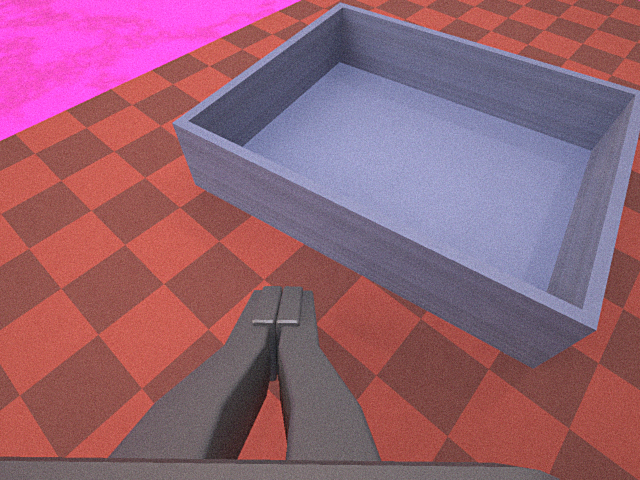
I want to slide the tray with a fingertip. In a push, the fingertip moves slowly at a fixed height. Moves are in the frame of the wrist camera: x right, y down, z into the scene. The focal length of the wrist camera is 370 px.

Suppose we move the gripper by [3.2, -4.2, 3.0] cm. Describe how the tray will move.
It slides along with almost no turn.

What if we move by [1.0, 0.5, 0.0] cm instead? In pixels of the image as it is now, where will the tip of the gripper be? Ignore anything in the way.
[316, 330]
